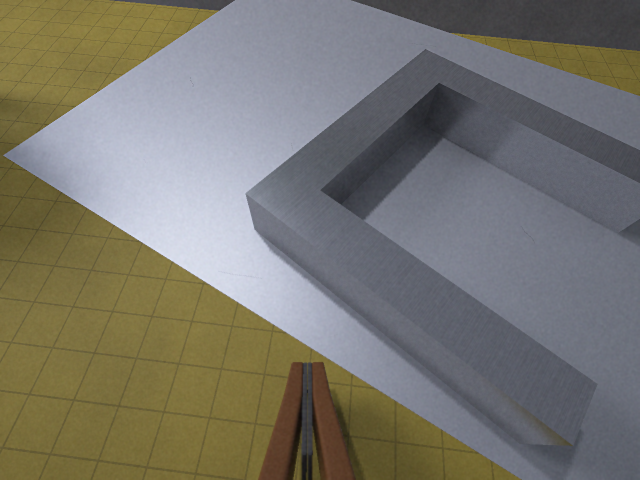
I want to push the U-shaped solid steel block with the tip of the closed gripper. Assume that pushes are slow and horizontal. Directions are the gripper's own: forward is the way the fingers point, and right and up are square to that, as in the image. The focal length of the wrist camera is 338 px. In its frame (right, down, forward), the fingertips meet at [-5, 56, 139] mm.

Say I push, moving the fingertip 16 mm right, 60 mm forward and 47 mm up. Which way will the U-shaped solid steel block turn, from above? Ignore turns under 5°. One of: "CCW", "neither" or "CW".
CW

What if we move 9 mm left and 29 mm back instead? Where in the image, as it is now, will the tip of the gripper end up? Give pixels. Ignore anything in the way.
[279, 443]

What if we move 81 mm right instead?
[500, 375]
